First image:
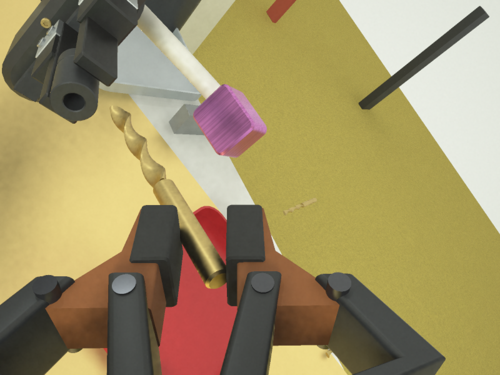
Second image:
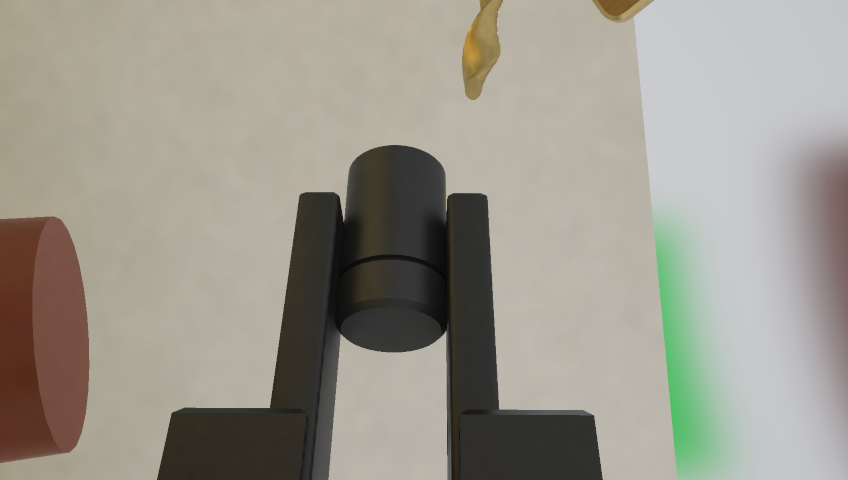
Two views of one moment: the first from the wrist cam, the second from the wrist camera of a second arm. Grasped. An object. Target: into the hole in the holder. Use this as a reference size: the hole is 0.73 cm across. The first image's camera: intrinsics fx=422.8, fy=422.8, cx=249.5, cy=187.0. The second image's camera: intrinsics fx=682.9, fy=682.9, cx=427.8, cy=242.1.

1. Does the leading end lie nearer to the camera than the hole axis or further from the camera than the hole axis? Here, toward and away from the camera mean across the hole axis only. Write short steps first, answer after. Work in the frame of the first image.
The first image: leading end at (117, 110), hole at (73, 102)
The second image: leading end at (473, 89), hole at (397, 176)
Let g be the gap along the axis, d the offset away from the first image's camera, and s the offset to the right in the first image
s ≈ 14.8 mm
In the first image it looks -0.3 mm out along the axis: 0.52 g + 0.85 d - 0.07 s = -0.3
In the second image it looks 14.9 mm out along the axis: 0.77 g + 0.3 d + 0.56 s = 14.9
Solving: g = 10.8 mm, d = -5.8 mm
So: Nearer
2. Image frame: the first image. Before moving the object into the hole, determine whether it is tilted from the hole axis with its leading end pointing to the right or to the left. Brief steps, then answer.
Leading end at (117, 110)
50 mm back along its center line: (170, 199)
If it were straight, that would be at (117, 210)
The difference has a component of 52.3 px to the right
At about 3.78 px/mm, that's 52.3 / 3.78 = 13.8 mm
Its back end leans asin(13.8 / 50) = 16° that way, so its leading end points to the left
So: Left
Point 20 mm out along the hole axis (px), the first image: (69, 134)
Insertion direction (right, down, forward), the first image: [-0.22, -0.66, 0.72]
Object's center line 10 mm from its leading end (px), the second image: (484, 41)
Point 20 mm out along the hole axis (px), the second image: (400, 92)
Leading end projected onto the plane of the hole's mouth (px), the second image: (475, 137)
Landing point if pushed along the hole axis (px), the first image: (117, 94)
